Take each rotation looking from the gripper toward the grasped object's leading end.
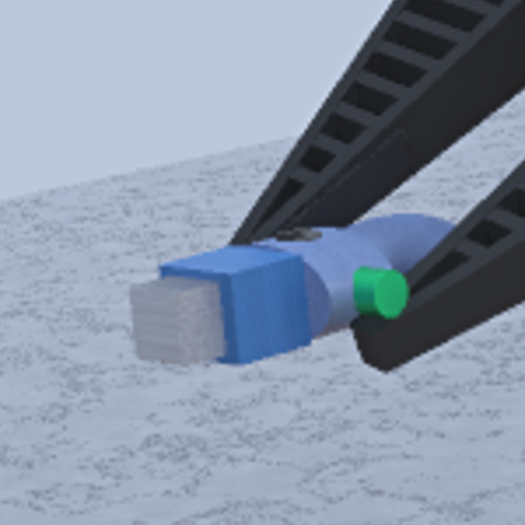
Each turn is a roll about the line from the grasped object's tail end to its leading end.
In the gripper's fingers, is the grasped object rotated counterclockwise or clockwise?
Clockwise

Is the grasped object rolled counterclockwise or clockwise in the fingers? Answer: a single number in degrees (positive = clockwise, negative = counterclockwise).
14
